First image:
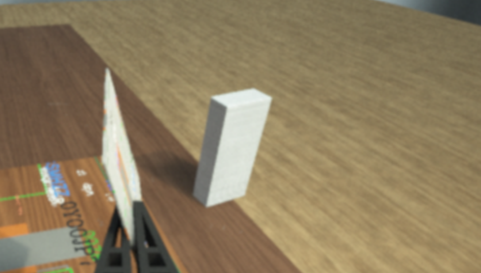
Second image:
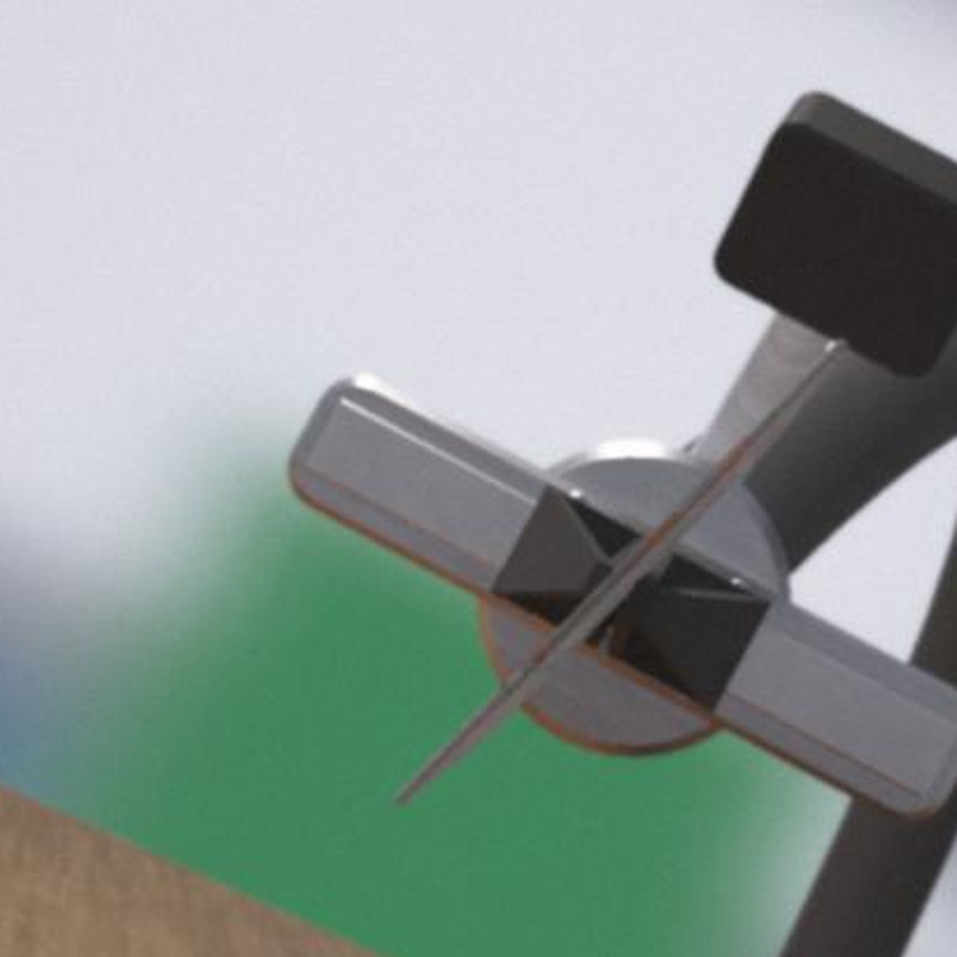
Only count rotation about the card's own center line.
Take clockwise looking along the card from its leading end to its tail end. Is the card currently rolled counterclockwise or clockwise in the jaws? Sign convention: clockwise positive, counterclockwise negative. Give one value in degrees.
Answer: 16
